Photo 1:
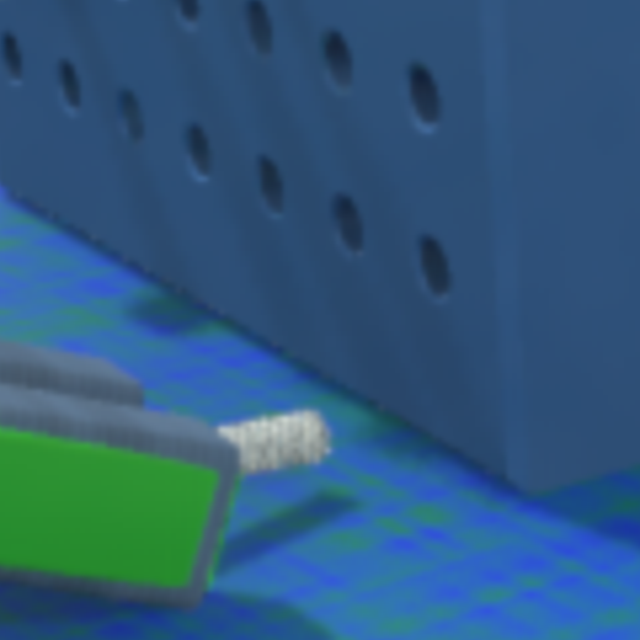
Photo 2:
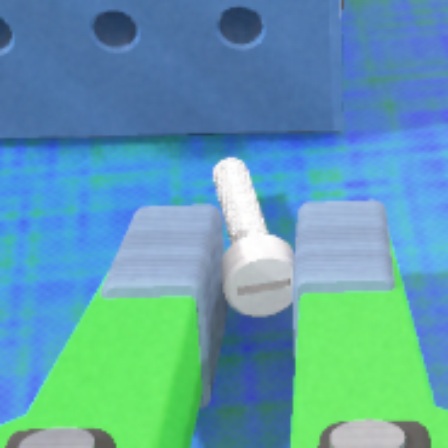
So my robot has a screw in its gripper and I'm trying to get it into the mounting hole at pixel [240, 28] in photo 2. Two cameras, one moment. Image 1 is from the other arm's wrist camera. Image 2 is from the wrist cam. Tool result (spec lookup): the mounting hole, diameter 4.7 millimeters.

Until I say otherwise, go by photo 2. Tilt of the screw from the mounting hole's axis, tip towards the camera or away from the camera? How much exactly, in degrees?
10 deg away
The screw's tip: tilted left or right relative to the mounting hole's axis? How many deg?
11 deg left
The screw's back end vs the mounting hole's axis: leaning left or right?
right
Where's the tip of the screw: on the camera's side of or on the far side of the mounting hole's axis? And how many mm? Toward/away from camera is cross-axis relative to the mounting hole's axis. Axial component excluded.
11.9 mm to the far side
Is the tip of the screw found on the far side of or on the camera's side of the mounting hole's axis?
far side
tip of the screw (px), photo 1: x=313, y=436
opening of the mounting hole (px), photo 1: x=431, y=268
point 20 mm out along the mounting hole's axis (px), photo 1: x=200, y=323
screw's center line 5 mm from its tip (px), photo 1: x=263, y=445
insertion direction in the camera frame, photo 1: [0.87, -0.18, 0.45]
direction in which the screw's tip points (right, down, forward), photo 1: [0.75, -0.07, 0.66]
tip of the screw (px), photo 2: x=230, y=173
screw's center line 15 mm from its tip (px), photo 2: x=252, y=248
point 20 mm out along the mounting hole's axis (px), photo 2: x=231, y=142
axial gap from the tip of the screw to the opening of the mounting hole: 10.5 mm
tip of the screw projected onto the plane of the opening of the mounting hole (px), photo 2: x=234, y=115
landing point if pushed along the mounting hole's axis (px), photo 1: x=430, y=405
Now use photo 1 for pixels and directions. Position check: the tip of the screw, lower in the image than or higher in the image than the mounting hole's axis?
lower
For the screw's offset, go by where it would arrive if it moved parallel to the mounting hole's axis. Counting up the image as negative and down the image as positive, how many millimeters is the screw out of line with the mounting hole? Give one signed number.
+10.3 mm
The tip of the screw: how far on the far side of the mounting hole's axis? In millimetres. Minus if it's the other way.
5.9
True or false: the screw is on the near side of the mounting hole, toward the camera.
False
